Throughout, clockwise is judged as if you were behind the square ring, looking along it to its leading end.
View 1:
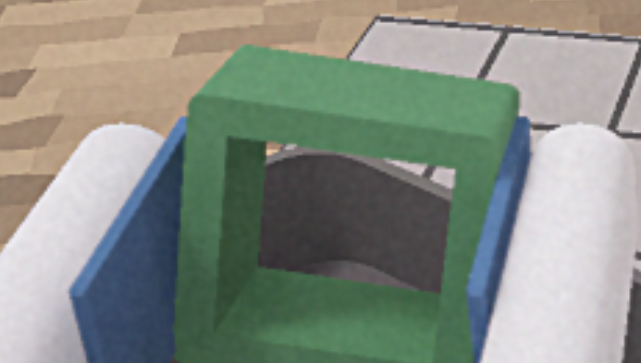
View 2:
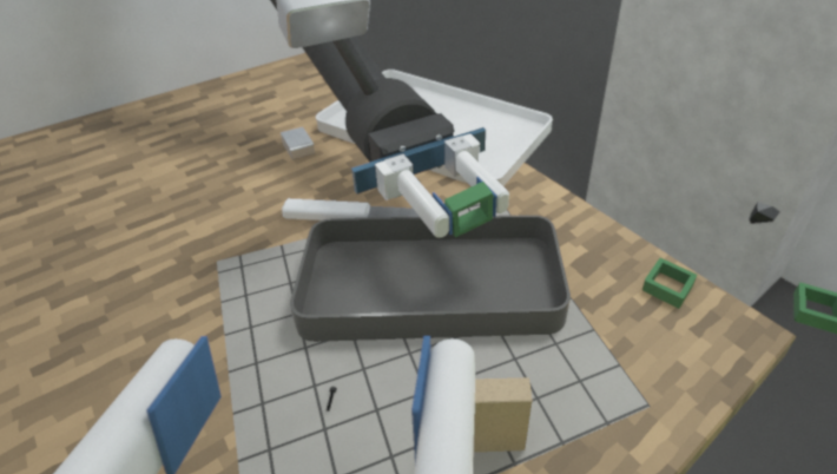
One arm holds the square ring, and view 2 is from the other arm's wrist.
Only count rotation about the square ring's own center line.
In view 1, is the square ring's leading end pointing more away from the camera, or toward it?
Away
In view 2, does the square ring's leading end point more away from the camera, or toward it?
Toward
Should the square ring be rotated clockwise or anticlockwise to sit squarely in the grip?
Anticlockwise
